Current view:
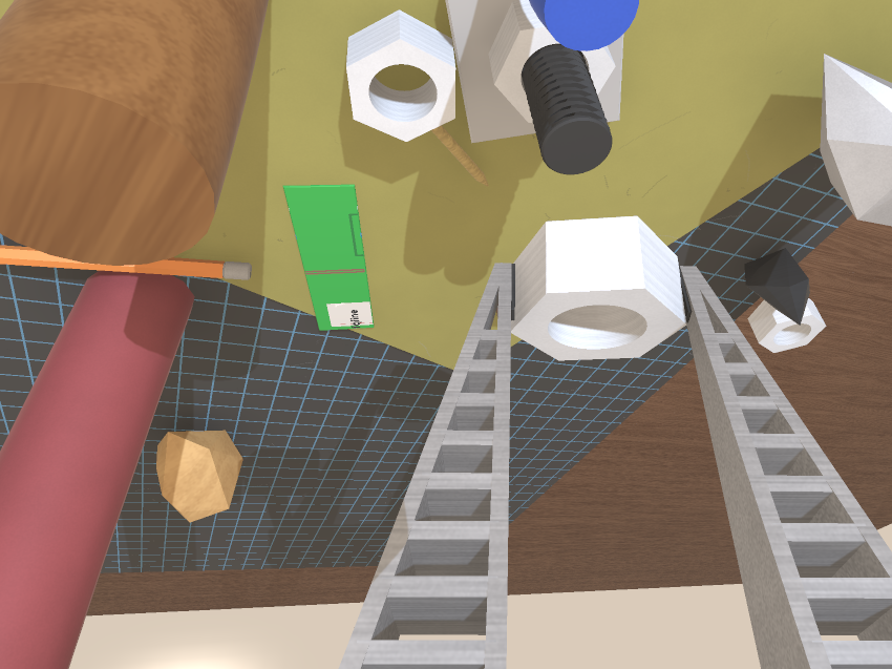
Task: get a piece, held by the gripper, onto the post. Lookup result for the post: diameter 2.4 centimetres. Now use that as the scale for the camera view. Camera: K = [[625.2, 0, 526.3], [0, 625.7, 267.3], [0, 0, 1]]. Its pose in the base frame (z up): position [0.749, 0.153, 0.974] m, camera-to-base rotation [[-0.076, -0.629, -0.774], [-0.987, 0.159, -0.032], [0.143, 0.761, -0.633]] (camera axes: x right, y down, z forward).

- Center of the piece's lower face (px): (593, 260)
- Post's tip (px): (577, 148)
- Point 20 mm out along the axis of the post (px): (590, 191)
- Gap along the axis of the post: 47 mm
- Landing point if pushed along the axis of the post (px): (562, 148)
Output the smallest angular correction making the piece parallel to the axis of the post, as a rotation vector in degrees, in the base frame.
[9, 7, 0]
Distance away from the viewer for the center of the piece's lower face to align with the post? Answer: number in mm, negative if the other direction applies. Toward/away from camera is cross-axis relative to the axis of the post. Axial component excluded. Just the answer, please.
2
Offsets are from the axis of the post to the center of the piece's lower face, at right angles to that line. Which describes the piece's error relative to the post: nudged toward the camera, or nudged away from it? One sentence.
It's nudged toward the camera.
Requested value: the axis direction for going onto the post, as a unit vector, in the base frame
[0.00, 0.00, -1.00]
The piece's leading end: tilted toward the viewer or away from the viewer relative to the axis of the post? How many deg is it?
5.4° toward
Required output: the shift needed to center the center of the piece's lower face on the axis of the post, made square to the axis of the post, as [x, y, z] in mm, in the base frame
[-1.2, -4.9, 0.0]
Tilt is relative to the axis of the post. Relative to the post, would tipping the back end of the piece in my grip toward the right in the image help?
Yes
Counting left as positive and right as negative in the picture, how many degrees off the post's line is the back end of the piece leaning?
10.5°
